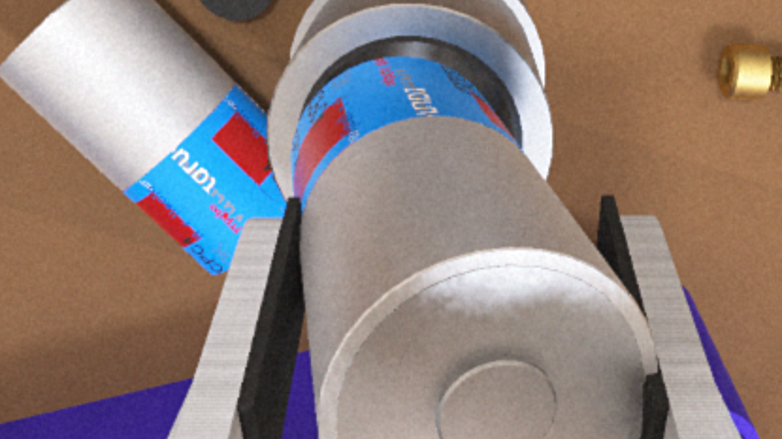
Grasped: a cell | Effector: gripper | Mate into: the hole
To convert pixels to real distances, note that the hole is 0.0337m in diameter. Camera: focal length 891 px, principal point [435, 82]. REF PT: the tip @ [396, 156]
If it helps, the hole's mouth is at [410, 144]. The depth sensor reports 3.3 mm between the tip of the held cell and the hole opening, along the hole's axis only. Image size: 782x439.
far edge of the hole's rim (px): [398, 237]
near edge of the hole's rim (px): [422, 45]
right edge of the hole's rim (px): [513, 156]
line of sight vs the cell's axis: 24°
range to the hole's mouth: 14.4 cm
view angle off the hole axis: 22°
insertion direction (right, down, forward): [0.01, -0.31, 0.95]
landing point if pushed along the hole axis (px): [397, 148]

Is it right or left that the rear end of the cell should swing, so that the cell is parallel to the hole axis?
left

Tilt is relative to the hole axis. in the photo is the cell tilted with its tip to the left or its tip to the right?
left

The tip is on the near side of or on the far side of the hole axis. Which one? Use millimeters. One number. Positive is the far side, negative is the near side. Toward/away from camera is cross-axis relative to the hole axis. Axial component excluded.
1

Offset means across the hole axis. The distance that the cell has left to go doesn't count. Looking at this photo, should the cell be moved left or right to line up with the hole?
It should be moved right.

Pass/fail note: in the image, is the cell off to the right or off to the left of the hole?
Off to the left
